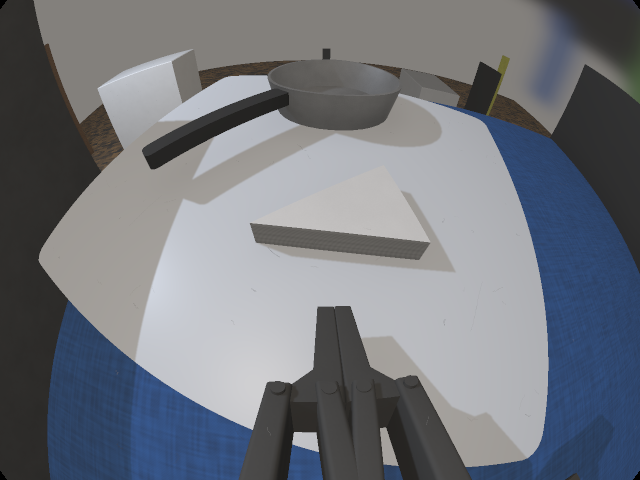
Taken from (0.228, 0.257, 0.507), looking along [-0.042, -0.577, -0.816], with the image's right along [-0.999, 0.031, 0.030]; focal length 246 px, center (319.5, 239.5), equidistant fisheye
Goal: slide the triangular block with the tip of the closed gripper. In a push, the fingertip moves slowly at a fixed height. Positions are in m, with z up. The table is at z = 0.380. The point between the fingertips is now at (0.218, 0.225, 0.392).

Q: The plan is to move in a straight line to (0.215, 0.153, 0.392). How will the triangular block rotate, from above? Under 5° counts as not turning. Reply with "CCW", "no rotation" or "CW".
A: CW

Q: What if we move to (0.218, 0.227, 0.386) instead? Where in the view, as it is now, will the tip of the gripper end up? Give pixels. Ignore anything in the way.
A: (332, 330)

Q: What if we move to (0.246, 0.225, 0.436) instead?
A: (256, 285)
